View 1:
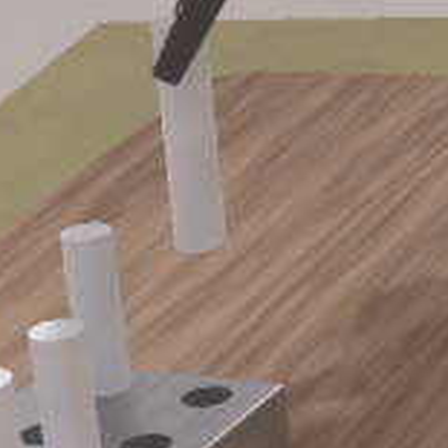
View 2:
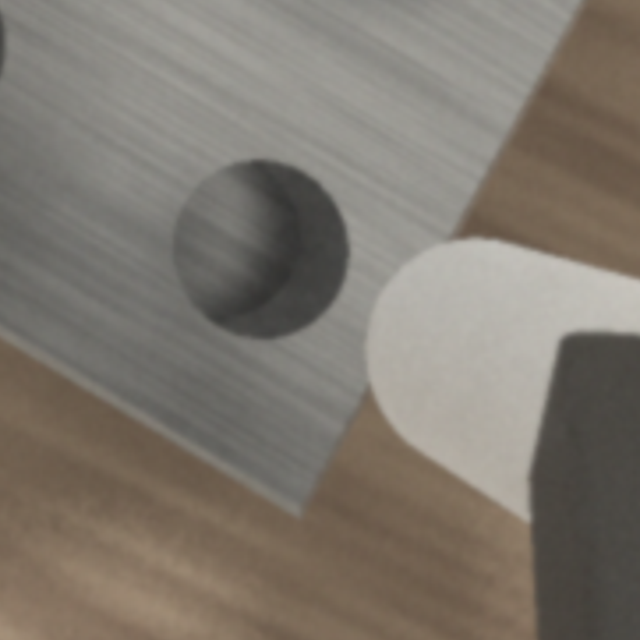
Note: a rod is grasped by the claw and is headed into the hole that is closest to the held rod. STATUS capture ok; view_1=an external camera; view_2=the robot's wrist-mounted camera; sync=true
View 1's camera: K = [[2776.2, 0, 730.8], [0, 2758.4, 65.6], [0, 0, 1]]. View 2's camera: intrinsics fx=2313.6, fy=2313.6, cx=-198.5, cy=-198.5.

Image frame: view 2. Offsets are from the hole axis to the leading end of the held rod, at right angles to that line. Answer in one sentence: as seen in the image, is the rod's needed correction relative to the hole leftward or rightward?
Its needed correction is leftward.
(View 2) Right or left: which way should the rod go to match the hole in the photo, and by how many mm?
Left, 3.4 mm
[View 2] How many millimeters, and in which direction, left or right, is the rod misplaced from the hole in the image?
3.4 mm, right
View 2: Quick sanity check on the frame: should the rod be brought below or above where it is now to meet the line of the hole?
Above
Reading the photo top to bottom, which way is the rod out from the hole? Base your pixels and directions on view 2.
Toward the bottom
